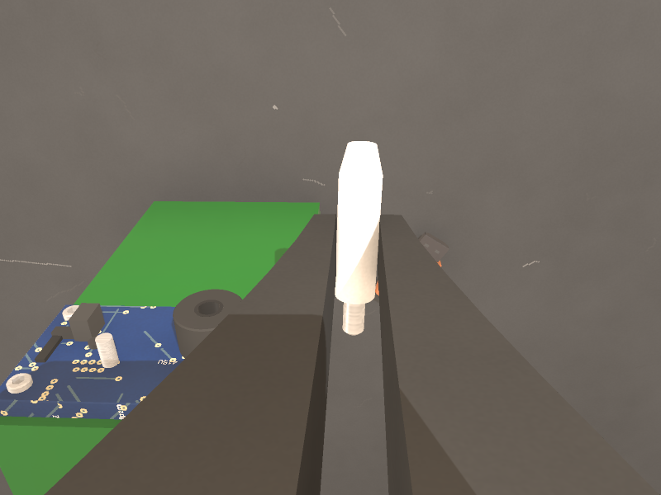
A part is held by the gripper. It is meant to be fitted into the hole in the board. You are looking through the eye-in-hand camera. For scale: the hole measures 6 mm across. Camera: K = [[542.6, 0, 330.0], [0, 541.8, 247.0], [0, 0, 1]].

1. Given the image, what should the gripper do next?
Swing the part's tail end 3° left and 5° closer to the camera, pivoting on its tip. Move the part 38.0 mm left and 16.4 mm farther from the camera. Then push it straight in.
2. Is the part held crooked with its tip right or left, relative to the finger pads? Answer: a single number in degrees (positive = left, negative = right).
+2
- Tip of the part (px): [353, 331]
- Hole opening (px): [208, 308]
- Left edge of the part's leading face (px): [345, 331]
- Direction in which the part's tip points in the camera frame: [-0.02, 0.91, 0.41]
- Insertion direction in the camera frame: [0.01, 0.87, 0.50]
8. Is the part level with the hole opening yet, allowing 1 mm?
Yes
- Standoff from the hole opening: 0.3 mm
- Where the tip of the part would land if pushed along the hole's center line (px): [353, 332]
